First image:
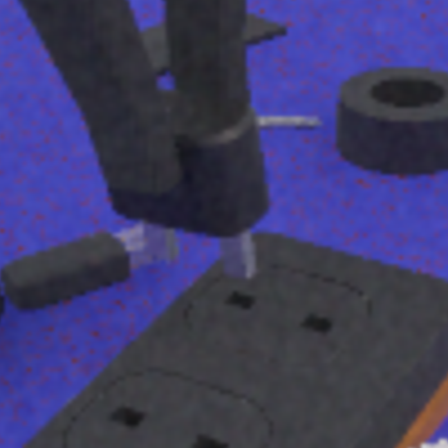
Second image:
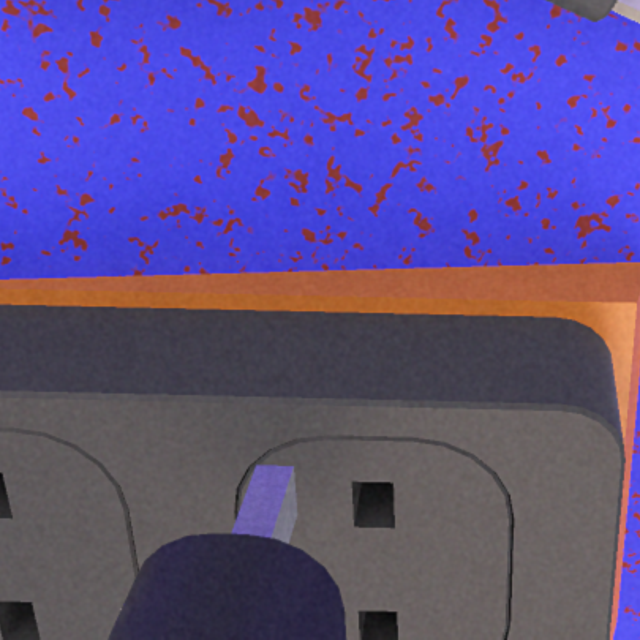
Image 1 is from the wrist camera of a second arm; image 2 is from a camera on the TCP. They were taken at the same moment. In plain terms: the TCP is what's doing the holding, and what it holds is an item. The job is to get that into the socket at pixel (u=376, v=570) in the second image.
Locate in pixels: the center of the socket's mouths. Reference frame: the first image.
(278, 311)

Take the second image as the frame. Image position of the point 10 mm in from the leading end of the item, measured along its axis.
(264, 636)

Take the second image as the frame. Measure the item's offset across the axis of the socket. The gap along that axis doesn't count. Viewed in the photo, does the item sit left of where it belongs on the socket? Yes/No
Yes

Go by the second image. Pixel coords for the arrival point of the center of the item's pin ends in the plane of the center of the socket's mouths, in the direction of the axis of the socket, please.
(306, 476)

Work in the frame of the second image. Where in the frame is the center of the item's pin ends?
(285, 566)

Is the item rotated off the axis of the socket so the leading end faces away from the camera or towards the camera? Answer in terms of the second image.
away

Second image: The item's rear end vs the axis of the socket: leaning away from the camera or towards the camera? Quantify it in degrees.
towards, 3°

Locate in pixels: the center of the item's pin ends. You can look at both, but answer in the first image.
(202, 265)

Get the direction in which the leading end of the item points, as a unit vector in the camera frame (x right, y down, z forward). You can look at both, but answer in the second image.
[0.04, -0.39, 0.92]

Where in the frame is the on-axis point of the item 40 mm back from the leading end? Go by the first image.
(171, 112)

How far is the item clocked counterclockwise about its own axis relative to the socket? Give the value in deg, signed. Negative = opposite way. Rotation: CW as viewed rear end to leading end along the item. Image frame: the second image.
1

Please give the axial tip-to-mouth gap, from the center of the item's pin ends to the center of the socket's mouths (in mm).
14.5 mm

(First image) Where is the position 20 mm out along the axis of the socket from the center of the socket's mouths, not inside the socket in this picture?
(272, 243)

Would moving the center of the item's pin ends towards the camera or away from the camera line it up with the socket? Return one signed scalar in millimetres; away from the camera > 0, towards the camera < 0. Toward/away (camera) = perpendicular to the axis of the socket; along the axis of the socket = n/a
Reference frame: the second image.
13.6

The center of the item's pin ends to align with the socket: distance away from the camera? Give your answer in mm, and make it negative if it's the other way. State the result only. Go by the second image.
13.6

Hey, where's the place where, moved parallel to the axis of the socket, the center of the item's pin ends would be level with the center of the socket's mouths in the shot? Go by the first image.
(208, 313)

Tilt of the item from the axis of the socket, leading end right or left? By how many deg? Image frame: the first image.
right, 4°

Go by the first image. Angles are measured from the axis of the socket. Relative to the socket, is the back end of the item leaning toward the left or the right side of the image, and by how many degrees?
Toward the left side, 4 degrees
